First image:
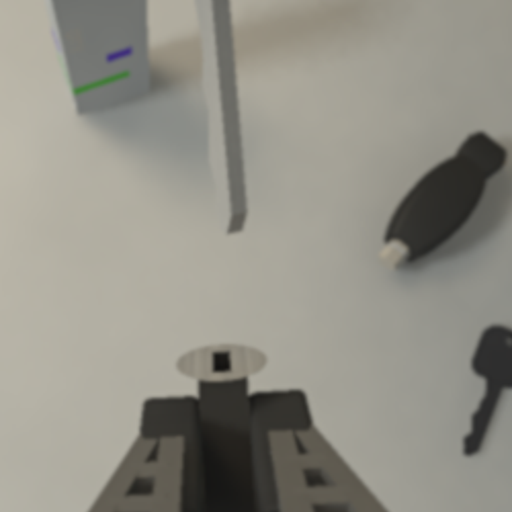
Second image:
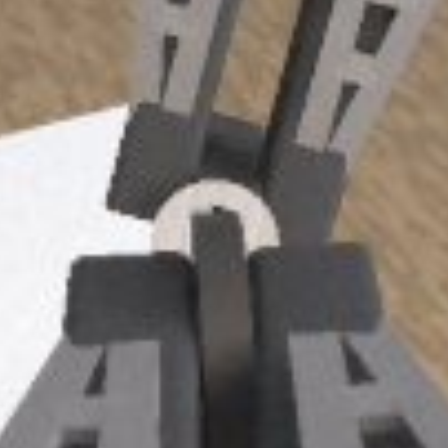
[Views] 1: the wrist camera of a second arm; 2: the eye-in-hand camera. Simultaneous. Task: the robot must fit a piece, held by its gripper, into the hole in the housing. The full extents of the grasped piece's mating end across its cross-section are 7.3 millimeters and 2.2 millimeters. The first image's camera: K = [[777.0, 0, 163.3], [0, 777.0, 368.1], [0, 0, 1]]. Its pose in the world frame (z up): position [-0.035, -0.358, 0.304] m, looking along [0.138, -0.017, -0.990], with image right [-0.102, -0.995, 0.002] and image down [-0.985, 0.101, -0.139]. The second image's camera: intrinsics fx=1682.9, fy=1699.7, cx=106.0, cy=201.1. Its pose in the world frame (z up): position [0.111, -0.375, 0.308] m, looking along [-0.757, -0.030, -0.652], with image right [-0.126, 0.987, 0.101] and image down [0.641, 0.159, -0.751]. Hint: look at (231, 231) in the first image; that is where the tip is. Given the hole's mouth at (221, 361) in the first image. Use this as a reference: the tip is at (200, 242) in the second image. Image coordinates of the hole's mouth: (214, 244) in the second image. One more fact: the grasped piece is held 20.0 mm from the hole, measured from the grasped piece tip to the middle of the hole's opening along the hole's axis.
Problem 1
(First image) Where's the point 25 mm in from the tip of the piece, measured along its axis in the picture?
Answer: (212, 24)
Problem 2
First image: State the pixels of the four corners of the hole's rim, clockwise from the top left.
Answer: (211, 352), (230, 350), (232, 372), (212, 373)
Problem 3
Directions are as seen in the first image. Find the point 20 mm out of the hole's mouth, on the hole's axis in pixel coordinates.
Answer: (213, 226)
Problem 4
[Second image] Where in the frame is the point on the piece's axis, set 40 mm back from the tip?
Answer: (223, 353)
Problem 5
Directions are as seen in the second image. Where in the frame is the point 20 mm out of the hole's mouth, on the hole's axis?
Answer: (216, 283)
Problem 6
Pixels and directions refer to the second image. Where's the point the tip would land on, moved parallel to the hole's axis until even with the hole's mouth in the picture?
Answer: (200, 207)
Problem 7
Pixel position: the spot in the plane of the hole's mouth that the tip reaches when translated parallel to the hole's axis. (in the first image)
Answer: (238, 370)
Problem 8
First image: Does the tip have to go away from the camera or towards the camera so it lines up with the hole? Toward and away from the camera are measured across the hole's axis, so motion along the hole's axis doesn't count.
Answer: Away
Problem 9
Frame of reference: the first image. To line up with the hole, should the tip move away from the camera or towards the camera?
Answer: Away
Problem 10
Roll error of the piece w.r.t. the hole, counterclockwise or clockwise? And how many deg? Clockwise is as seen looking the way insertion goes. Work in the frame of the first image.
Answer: Counterclockwise, 18 degrees
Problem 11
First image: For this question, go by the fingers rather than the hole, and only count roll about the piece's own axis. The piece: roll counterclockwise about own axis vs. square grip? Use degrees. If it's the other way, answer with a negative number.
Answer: 0
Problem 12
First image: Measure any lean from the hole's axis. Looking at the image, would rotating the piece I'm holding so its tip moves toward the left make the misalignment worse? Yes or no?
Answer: No
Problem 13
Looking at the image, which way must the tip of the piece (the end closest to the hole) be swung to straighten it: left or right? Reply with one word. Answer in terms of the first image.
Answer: left
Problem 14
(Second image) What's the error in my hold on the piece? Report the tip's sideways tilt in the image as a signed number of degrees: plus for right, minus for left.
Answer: -2°
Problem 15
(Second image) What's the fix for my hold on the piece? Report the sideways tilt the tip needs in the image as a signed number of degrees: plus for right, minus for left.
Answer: 2°
